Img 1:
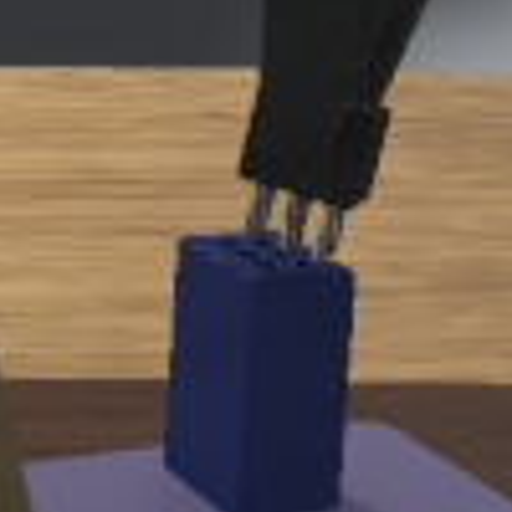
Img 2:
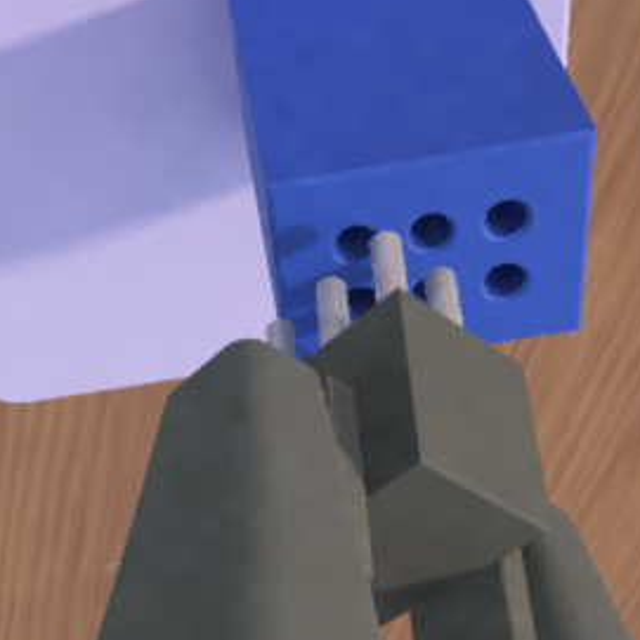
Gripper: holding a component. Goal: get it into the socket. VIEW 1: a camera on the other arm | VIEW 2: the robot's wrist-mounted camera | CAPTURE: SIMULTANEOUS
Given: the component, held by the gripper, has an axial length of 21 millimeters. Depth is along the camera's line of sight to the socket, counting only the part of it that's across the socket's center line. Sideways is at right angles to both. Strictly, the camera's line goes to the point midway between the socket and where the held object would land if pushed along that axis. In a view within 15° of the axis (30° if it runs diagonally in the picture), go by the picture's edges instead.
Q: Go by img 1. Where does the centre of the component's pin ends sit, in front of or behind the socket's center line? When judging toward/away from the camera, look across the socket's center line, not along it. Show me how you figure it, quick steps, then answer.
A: Img 1: tip at (289, 244), socket at (265, 253)
Img 2: tip at (357, 304), socket at (431, 264)
Let g be the gap along the axis, d the offset away from img 1's camera, and s the offset to the right in img 1
s ≈ 3.2 mm
In img 1 it looks 1.4 mm out along the axis: 0.96 g + 0.26 d = 1.4
In img 2 it looks -5.4 mm across the axis (right is positive): 0.71 d - 0.7 s = -5.4
Solving: g = 2.7 mm, d = -4.5 mm
Final answer: In front

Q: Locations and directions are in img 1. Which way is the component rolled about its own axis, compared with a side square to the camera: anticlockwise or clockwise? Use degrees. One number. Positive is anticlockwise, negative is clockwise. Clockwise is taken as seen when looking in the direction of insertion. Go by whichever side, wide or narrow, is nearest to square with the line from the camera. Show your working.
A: Across its tip, its midline runs from (249, 231) to (328, 258)
Square to the camera, that would run from (248, 233) to (330, 256)
So it's rolled about 12° clockwise
Final answer: -12

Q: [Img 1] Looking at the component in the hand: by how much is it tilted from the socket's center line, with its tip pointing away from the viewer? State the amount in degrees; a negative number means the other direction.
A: -1

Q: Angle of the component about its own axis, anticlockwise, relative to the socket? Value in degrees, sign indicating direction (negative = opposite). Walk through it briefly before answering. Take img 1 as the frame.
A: Across its tip, its midline runs from (249, 231) to (328, 258)
Matched to the socket, that would run from (268, 230) to (310, 259)
So it's rolled about 43° anticlockwise
Final answer: +43

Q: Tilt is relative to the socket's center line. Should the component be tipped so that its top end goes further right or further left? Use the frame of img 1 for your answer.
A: left
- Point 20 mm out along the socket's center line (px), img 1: (275, 111)
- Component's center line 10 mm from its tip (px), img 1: (306, 174)
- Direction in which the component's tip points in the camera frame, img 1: [-0.23, 0.97, 0.08]
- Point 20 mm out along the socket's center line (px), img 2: (493, 458)
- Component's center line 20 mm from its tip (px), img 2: (383, 543)
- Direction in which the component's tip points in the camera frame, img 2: [0.01, -0.83, 0.55]
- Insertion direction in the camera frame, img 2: [-0.04, -0.73, 0.68]
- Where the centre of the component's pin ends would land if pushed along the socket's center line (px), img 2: (352, 281)
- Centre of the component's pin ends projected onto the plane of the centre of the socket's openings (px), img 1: (287, 263)
